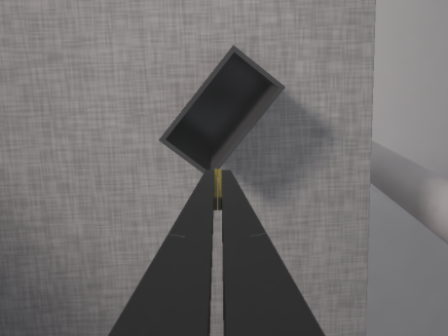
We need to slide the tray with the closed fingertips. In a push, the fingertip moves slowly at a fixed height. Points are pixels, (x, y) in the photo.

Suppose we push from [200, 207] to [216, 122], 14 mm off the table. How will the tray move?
It slides along with almost no turn.
